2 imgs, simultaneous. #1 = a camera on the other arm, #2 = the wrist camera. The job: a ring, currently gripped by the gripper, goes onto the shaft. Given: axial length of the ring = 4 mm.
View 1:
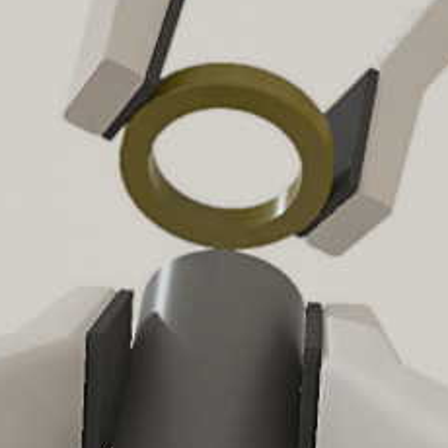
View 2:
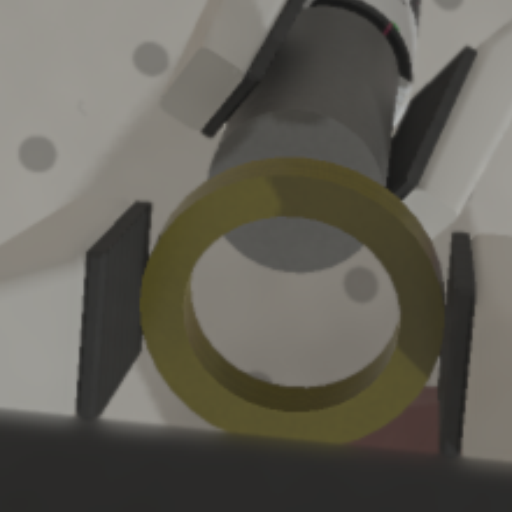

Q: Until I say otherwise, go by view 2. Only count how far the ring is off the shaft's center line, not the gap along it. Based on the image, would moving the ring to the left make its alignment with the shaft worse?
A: No
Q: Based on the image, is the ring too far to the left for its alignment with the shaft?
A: No
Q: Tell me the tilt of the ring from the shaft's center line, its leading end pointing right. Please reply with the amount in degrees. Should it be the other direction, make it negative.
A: 0
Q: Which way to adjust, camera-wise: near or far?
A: Far.
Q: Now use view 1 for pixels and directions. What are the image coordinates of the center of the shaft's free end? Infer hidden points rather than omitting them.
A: [223, 311]
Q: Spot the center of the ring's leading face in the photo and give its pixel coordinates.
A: [224, 171]
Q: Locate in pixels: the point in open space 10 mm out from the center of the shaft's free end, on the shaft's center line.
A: [231, 248]
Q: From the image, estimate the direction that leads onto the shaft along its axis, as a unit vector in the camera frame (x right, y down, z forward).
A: [-0.10, 0.63, -0.77]
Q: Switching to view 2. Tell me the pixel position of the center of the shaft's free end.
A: [294, 192]
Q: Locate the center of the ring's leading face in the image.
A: [295, 293]
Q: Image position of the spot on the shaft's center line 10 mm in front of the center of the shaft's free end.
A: [283, 236]
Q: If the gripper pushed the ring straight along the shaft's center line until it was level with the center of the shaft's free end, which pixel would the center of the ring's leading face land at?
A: [318, 190]
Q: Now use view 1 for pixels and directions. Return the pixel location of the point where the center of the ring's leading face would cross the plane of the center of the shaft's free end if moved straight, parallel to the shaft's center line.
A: [206, 299]
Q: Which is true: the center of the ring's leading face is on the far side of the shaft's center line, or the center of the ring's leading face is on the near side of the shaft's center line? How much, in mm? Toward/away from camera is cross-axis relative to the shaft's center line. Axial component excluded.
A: near side, 1.4 mm
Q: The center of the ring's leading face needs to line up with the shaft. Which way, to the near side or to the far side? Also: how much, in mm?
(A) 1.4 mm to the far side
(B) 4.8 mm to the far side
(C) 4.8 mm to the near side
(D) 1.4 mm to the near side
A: A
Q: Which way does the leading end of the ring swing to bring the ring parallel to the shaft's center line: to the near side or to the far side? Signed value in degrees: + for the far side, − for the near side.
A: 0
